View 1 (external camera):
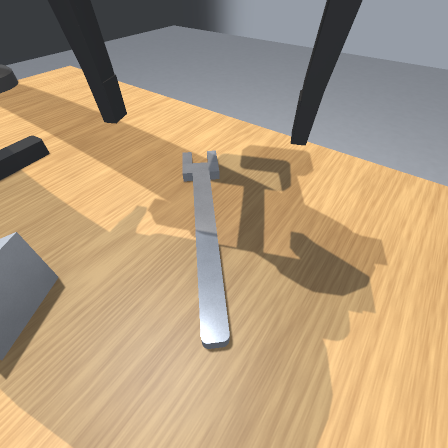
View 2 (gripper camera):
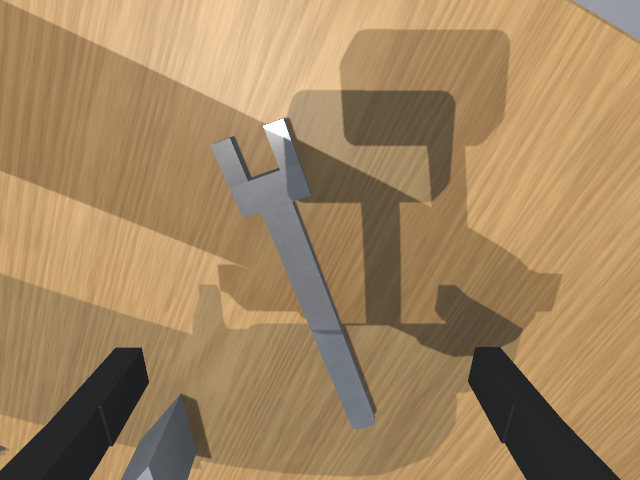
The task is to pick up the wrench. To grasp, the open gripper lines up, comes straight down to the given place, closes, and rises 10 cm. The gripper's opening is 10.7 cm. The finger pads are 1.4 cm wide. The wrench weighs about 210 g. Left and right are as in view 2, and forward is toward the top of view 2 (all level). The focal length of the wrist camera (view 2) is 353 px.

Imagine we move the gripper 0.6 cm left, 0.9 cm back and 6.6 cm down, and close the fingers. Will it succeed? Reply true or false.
true

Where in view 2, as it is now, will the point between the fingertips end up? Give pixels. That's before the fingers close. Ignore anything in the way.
(300, 288)
